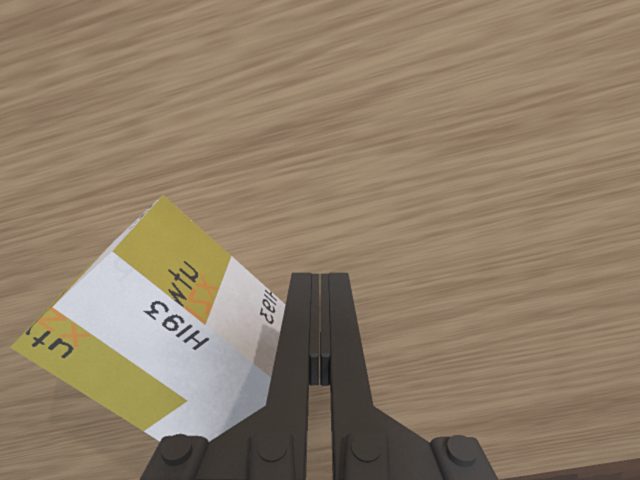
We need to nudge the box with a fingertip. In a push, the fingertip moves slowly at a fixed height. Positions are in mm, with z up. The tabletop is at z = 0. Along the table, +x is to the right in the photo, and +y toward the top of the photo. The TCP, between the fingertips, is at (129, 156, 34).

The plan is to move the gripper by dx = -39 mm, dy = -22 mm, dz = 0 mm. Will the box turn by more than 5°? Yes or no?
No

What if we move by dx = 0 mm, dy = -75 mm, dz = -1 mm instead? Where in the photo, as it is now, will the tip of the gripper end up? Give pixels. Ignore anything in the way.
(320, 451)

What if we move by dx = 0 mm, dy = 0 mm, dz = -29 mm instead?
(320, 239)

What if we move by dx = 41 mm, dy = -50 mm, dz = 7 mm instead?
(445, 426)

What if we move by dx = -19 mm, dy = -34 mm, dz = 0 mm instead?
(261, 372)
